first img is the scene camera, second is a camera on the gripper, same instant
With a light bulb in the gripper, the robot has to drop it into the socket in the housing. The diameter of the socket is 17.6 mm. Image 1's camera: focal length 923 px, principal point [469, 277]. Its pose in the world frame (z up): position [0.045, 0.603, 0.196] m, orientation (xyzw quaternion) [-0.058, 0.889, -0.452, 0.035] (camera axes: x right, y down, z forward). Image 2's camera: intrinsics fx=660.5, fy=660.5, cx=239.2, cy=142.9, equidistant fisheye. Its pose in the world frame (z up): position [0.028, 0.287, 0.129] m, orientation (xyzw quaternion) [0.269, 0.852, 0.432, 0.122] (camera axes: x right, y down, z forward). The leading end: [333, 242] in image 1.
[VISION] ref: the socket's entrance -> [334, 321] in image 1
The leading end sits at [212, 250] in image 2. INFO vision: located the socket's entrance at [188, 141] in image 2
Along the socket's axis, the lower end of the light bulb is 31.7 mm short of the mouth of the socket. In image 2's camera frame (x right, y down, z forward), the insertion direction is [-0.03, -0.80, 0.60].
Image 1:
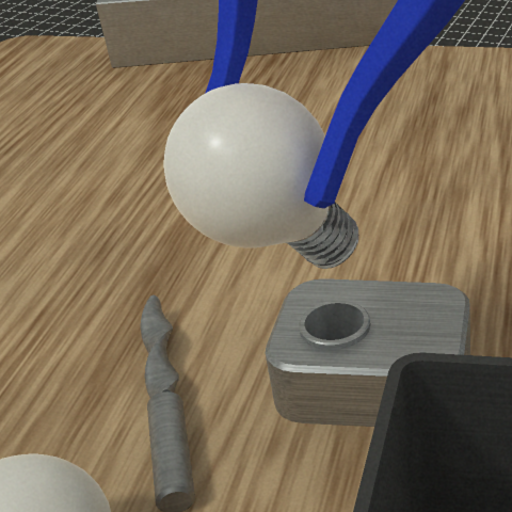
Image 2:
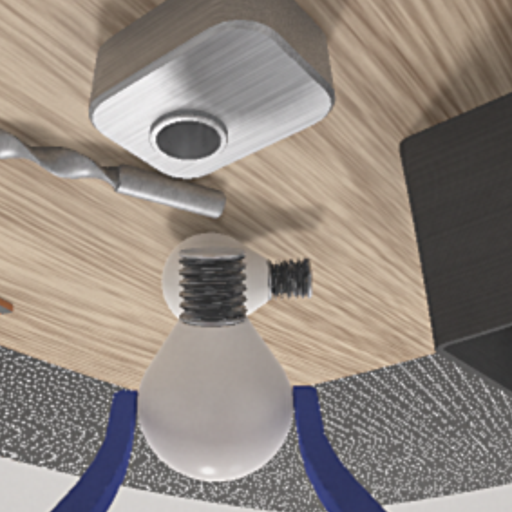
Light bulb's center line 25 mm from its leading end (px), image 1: [282, 196]
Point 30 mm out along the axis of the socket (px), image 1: [324, 237]
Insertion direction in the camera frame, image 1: [0.01, 0.81, 0.59]
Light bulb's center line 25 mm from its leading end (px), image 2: [214, 350]
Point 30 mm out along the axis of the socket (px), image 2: [186, 241]
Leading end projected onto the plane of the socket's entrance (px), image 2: [211, 144]
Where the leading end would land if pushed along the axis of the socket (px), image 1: [344, 332]
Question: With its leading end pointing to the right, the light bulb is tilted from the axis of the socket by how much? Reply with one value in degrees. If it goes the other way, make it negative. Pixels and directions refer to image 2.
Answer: -1
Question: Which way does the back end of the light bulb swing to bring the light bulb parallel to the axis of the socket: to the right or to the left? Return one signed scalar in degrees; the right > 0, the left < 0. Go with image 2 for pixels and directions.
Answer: -1
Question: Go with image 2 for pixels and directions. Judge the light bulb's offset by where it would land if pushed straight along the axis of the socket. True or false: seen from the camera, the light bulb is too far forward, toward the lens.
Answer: False
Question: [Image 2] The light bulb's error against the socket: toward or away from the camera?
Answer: Away
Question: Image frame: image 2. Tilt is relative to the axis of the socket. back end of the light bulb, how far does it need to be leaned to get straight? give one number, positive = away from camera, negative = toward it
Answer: -34°
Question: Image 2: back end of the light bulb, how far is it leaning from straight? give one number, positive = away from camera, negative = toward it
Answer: +34°
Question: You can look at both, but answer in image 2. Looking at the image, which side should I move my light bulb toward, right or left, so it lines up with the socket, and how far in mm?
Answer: Left, 6 mm
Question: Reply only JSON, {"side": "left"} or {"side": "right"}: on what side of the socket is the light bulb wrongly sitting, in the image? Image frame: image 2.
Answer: {"side": "right"}
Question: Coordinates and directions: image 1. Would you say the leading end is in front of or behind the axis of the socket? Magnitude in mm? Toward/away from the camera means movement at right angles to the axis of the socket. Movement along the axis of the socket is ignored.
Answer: In front, 6 mm
